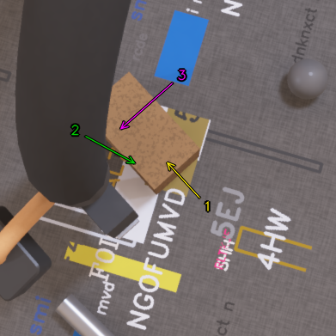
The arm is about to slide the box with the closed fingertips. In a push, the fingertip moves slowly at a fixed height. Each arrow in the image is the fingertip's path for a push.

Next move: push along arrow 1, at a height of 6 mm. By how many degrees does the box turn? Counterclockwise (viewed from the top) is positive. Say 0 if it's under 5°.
0
